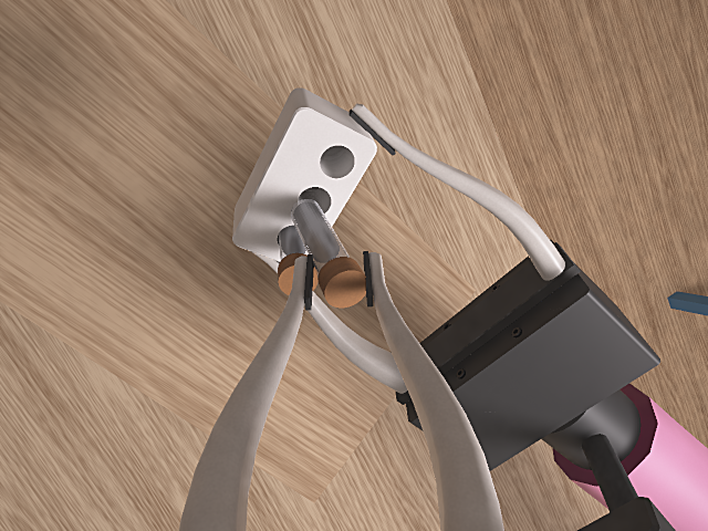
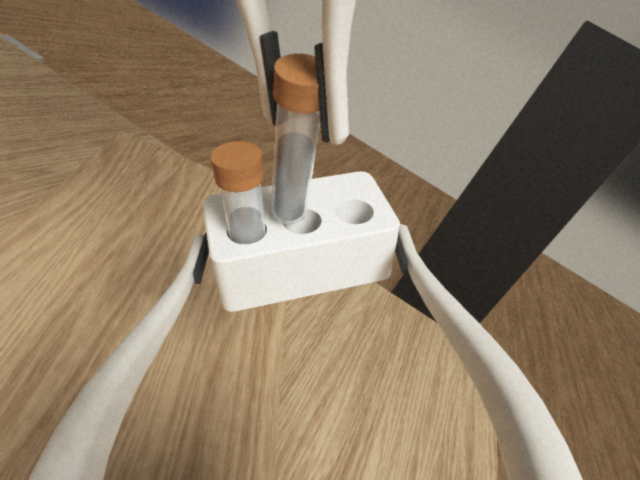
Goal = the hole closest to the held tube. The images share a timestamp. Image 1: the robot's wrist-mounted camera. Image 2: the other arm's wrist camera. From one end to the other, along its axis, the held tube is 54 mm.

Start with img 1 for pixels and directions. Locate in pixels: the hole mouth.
[314, 202]
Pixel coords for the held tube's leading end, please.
[305, 211]
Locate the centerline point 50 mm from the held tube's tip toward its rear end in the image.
[343, 282]
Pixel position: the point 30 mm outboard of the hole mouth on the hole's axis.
[322, 241]
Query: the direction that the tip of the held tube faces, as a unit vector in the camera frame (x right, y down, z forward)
[-0.32, -0.55, 0.77]
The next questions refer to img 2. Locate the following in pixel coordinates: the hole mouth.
[302, 220]
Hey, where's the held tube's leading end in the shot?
[288, 212]
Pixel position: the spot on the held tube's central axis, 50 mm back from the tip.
[302, 82]
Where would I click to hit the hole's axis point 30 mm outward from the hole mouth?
[300, 145]
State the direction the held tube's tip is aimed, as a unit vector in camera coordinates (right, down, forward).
[-0.13, 0.63, 0.77]
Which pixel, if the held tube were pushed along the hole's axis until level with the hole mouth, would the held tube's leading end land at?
[288, 218]
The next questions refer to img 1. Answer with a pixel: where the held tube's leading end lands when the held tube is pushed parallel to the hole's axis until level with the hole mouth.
[304, 208]
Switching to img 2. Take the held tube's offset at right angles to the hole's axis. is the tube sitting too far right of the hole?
no
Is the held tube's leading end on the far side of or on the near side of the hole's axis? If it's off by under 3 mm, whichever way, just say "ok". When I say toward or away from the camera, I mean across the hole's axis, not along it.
ok
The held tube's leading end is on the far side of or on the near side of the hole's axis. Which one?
Far side
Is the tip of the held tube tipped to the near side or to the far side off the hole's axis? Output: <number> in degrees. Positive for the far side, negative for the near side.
+7.6
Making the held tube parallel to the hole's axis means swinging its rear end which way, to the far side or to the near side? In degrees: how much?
Far side, 7.6°
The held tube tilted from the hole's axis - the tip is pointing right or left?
Left
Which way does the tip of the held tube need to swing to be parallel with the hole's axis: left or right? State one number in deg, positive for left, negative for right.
-6.3
